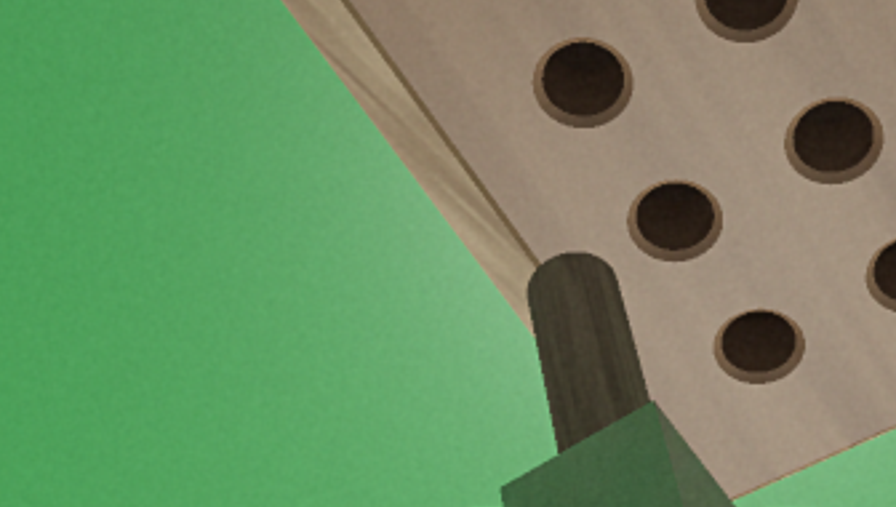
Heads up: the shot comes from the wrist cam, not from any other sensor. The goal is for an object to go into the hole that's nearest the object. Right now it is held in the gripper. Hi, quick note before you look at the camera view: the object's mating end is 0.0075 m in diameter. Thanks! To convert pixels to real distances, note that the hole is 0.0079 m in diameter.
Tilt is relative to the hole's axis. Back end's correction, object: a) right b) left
b
